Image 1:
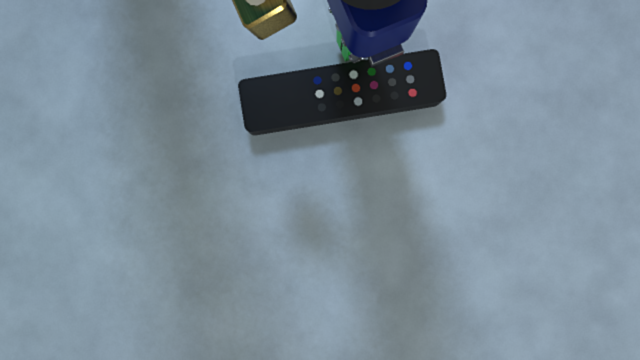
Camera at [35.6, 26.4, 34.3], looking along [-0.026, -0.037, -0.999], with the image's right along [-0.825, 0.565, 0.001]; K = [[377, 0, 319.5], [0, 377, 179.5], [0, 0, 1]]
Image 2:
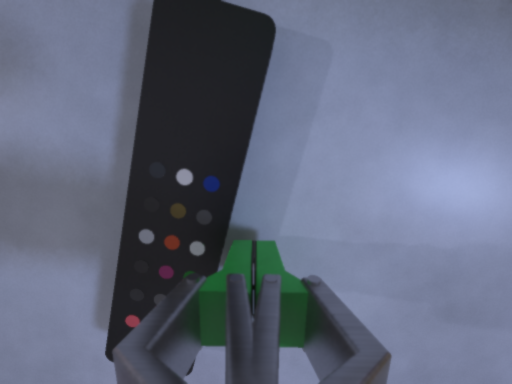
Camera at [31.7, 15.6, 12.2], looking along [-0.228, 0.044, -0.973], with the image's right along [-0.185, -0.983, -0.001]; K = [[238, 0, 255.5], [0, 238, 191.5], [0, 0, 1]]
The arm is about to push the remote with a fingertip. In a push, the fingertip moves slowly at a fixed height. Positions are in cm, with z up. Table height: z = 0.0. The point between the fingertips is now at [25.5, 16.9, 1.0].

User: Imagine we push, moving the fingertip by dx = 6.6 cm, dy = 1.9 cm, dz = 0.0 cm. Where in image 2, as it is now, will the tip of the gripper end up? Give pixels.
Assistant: [185, 138]

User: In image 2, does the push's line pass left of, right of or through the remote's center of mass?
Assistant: Right of it

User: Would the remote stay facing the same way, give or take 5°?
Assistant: No.

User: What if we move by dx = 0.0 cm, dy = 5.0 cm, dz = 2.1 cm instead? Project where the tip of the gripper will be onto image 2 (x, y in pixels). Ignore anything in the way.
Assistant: [141, 304]

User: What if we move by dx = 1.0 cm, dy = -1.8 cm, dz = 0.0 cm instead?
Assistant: [285, 236]
